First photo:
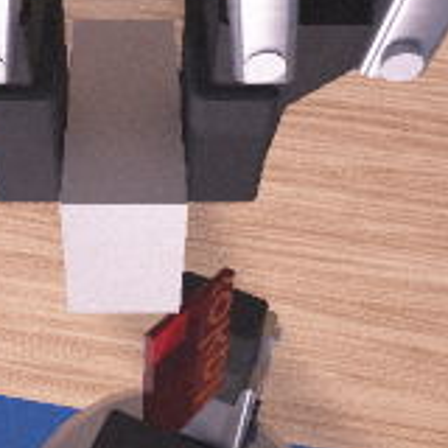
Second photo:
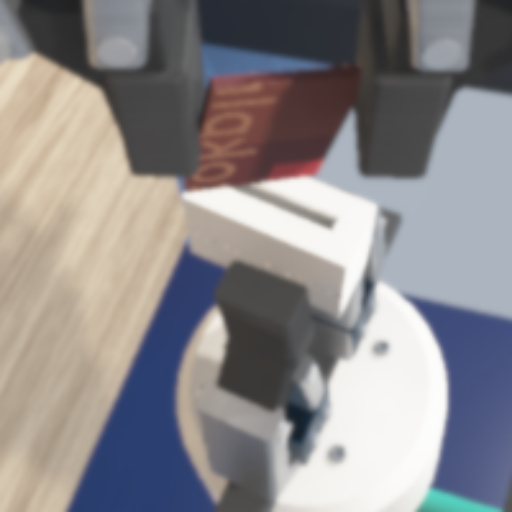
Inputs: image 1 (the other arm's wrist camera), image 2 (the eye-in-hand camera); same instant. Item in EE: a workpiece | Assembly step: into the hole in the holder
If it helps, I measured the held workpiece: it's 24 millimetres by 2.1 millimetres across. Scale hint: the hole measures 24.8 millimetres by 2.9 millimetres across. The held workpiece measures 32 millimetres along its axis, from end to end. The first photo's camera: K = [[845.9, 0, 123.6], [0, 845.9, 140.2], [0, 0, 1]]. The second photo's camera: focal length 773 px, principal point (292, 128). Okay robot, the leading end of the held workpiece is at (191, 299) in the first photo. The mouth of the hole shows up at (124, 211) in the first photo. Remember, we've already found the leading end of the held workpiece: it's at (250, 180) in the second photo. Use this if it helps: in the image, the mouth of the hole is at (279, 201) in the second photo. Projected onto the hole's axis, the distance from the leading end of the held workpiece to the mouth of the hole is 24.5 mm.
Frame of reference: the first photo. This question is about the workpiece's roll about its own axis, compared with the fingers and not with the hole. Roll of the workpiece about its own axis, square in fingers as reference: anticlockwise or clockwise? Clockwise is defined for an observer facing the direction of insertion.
Anticlockwise
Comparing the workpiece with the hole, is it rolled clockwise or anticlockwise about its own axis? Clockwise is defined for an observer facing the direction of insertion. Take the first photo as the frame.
Anticlockwise
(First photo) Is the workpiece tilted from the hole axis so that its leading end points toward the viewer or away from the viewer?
Away
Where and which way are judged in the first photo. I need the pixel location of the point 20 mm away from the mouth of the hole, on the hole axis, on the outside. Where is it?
(124, 284)
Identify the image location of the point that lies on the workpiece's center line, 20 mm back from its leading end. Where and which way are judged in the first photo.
(186, 378)
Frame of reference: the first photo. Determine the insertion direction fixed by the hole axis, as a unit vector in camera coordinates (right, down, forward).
[0.00, -0.70, -0.71]
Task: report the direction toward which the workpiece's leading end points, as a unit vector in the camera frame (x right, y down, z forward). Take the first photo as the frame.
[0.01, -0.85, -0.53]
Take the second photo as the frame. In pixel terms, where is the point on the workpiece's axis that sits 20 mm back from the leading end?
(275, 120)
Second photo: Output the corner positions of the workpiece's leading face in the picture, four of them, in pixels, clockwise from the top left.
(182, 183), (312, 166), (315, 176), (185, 194)
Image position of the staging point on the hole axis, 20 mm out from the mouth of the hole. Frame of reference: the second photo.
(279, 144)
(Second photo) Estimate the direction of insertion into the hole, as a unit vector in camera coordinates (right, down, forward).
[-0.02, 0.61, 0.79]
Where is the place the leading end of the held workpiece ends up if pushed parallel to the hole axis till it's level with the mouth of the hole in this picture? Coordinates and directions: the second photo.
(253, 248)
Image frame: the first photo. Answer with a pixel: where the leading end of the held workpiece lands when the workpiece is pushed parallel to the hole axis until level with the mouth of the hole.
(200, 212)
